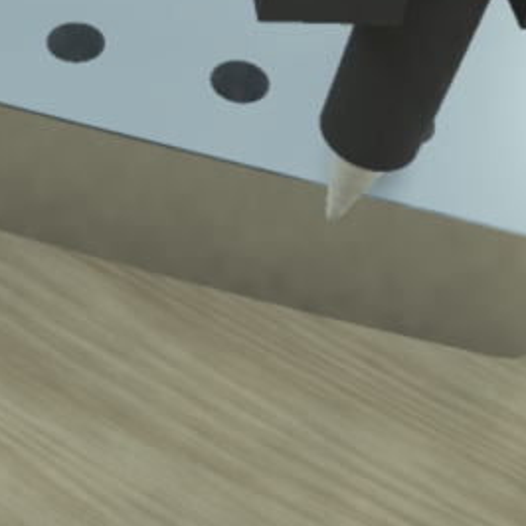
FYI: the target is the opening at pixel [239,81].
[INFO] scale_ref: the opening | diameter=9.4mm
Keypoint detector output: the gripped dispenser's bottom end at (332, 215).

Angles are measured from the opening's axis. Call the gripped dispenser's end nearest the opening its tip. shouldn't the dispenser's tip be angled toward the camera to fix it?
no

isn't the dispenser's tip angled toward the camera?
yes

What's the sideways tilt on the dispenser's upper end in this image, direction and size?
Right, 4°

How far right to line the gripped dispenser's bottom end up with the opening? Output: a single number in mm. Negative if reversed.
-17

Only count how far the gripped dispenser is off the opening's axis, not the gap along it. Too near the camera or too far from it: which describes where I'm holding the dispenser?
Too near the camera.

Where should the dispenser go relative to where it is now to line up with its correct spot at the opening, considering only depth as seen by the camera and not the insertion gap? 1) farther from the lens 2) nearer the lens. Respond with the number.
1
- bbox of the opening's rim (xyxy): [210, 60, 269, 103]
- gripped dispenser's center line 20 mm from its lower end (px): (378, 110)
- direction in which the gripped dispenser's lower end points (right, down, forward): [-0.10, 0.70, 0.71]
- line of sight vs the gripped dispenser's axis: 41 deg
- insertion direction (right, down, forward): [-0.03, 0.70, 0.72]
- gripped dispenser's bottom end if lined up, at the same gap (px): (246, 45)
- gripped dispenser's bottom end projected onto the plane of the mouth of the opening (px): (320, 249)
